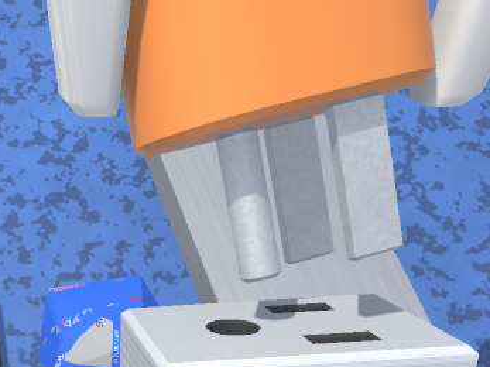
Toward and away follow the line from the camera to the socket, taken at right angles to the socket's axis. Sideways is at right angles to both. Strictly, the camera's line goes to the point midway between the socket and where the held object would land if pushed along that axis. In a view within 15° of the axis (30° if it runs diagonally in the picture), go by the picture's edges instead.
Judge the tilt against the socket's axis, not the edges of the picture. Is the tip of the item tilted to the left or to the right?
The tip is tilted to the right.

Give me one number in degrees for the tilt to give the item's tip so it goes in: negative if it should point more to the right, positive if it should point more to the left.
+15°

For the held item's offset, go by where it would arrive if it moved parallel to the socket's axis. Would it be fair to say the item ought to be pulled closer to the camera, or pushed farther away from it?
pulled

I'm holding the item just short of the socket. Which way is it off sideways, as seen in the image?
Right.

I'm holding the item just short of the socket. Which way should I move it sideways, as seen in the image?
Left.

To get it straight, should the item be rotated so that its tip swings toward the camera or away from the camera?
Away from the camera

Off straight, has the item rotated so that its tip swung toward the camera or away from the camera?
Toward the camera
